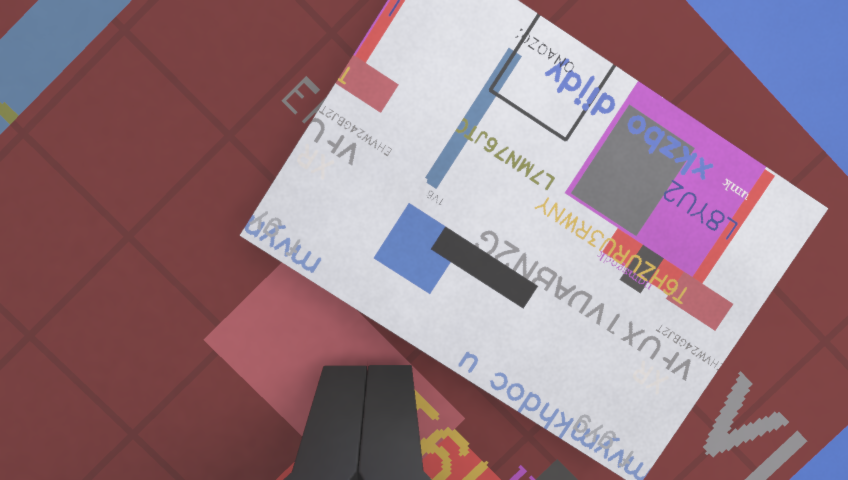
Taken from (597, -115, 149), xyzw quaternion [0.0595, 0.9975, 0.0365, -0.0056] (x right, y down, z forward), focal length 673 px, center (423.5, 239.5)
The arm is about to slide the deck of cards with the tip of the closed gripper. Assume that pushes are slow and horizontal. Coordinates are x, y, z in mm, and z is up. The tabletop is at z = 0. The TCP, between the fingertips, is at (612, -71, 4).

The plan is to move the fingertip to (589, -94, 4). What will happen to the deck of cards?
It slides along with almost no turn.
